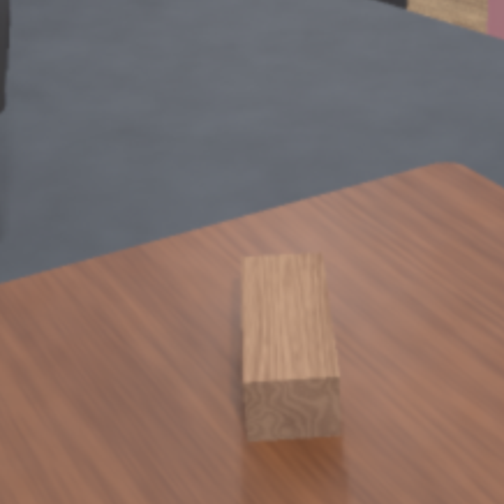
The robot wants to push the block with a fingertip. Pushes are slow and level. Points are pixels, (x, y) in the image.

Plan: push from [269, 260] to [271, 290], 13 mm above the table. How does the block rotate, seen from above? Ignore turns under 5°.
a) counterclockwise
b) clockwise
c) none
c
